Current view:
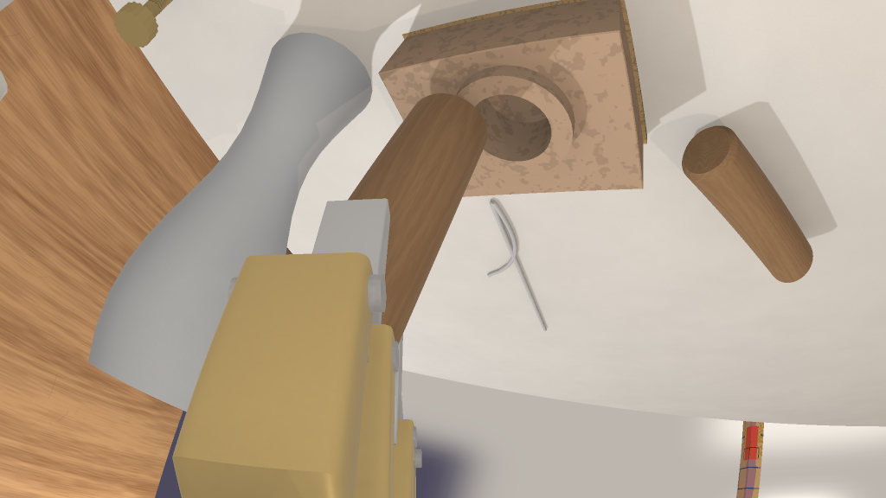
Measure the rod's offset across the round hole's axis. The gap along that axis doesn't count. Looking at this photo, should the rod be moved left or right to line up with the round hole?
It should be moved right.
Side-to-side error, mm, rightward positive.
-17 mm
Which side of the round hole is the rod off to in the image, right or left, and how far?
Left, 17 mm
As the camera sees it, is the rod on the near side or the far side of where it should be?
the far side
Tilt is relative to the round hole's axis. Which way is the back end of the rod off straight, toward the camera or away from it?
Toward the camera, by 6°.
